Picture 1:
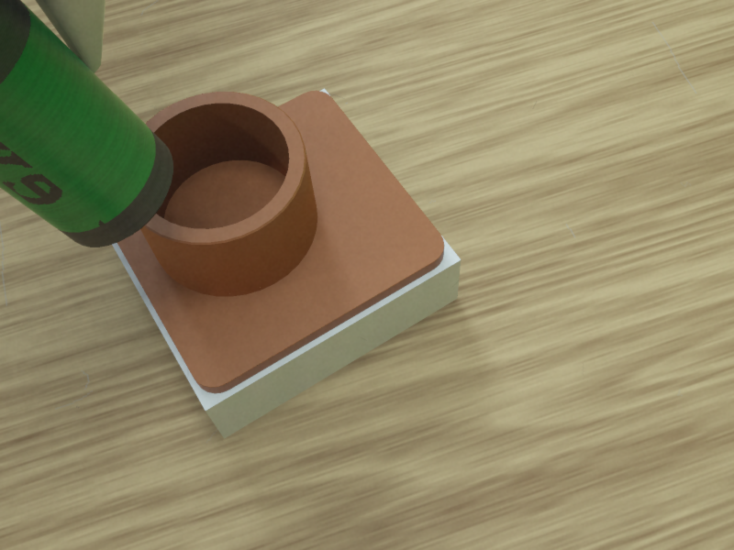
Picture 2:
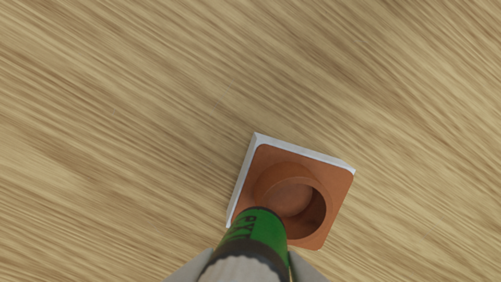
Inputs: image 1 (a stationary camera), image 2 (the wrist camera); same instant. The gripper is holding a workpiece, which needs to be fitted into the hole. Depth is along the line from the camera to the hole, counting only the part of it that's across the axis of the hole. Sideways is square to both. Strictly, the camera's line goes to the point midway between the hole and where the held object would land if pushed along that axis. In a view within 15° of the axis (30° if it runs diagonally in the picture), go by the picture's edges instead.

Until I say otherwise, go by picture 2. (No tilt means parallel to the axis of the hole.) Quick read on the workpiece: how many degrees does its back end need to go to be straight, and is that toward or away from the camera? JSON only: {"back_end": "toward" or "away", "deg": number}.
{"back_end": "away", "deg": 18.9}
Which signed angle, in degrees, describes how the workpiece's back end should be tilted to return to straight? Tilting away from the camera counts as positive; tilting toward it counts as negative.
+18.9°
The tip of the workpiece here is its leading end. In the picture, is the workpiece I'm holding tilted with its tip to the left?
No
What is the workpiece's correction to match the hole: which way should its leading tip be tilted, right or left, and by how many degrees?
Left, 5.9 degrees
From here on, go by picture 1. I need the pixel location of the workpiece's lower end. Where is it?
[122, 194]
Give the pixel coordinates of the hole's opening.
[212, 163]
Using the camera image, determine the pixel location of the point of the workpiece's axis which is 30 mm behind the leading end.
[26, 112]
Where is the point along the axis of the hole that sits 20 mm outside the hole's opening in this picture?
[194, 111]
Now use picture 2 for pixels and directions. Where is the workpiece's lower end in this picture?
[258, 232]
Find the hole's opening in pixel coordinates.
[295, 212]
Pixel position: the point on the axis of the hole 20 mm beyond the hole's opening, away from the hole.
[306, 233]
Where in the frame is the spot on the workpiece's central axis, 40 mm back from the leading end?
[248, 273]
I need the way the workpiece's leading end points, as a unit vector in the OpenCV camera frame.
[0.12, 0.04, 0.99]
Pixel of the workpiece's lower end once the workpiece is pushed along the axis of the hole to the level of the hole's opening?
[255, 215]
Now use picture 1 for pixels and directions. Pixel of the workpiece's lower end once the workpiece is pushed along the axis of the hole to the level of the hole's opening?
[143, 232]
